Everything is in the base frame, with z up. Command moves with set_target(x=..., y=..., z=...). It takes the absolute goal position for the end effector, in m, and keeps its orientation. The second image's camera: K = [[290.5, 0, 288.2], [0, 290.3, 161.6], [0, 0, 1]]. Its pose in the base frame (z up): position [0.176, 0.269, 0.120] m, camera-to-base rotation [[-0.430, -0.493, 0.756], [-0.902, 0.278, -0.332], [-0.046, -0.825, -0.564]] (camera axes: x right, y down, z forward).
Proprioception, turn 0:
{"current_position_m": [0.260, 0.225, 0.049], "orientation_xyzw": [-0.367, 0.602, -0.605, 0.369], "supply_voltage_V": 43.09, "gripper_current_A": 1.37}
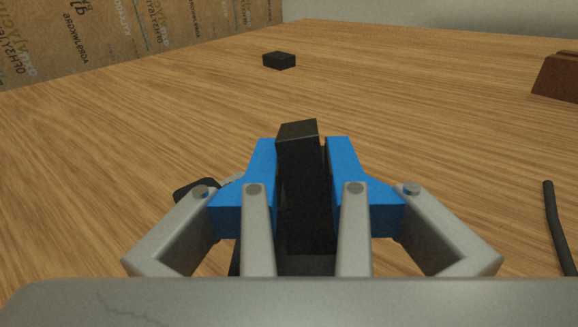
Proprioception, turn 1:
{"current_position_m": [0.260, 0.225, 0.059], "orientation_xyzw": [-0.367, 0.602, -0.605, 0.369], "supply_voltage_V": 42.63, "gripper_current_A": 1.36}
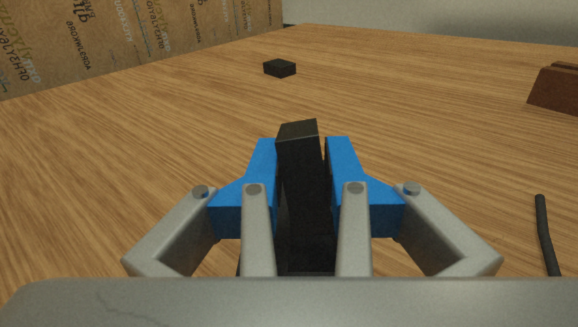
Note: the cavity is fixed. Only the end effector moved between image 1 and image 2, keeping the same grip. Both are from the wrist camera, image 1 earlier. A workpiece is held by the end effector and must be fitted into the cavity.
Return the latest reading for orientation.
[-0.367, 0.602, -0.605, 0.369]
